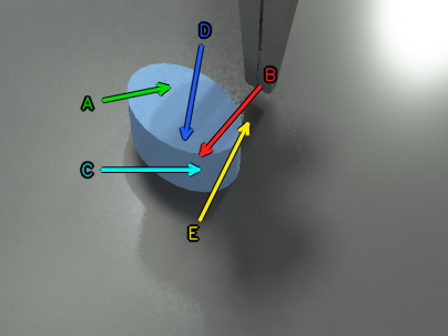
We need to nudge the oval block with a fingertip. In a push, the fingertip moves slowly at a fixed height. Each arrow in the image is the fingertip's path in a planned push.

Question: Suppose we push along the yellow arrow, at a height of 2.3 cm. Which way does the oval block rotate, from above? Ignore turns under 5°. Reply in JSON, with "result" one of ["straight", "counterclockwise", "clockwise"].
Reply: {"result": "counterclockwise"}
